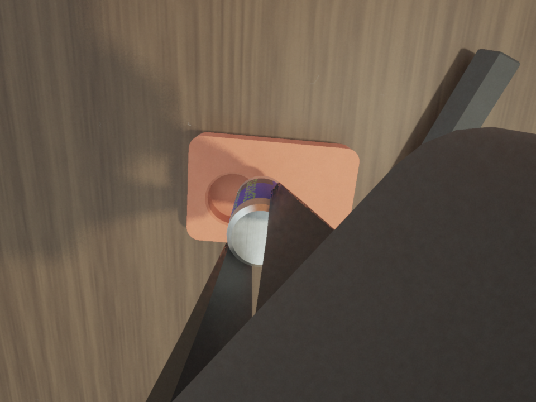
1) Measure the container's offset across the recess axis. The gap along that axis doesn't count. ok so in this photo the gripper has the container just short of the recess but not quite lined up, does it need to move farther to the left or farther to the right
farther to the left
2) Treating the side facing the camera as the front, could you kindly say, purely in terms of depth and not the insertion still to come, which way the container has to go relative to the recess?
Toward the back
